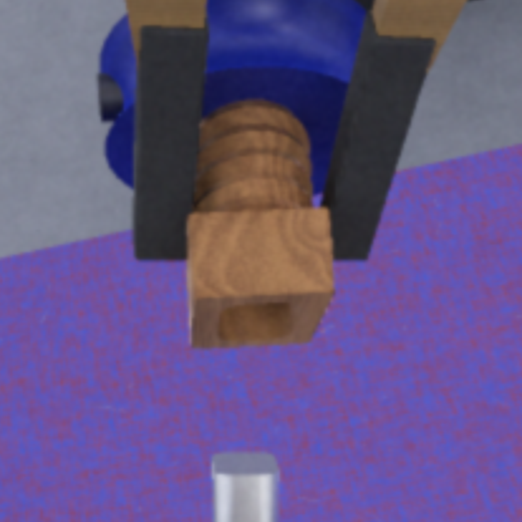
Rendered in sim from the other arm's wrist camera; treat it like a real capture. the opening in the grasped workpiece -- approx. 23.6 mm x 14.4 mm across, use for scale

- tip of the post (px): (244, 463)
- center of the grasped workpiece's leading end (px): (257, 323)
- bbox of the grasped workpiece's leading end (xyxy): [191, 291, 336, 350]
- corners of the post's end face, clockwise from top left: (212, 452), (273, 452), (280, 474), (213, 475)
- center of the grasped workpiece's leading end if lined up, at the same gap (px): (244, 321)
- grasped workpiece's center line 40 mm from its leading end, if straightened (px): (258, 82)
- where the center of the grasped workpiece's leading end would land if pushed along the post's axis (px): (257, 468)
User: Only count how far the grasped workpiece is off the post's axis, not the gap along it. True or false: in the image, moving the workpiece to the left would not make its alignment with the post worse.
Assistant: True
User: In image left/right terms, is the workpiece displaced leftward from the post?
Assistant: No
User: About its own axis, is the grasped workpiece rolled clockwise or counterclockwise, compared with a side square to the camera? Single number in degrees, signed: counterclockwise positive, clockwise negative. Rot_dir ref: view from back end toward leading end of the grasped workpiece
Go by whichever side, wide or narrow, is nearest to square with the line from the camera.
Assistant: 5.7
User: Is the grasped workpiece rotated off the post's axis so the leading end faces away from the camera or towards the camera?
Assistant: towards
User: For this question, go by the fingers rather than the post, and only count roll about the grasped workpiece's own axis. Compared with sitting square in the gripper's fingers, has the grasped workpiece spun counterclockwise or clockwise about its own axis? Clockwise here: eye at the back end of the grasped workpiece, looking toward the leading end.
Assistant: clockwise
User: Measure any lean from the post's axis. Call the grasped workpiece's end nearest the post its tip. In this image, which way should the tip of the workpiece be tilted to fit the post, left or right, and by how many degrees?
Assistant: Left, 4.1 degrees
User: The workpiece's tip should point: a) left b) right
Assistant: a
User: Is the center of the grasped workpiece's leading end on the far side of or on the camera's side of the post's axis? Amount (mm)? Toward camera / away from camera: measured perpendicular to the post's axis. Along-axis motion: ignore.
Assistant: Unclear from this view: somewhere between 12 mm to the camera's side and 1 mm to the camera's side. I'd look again from closer, or from another side.
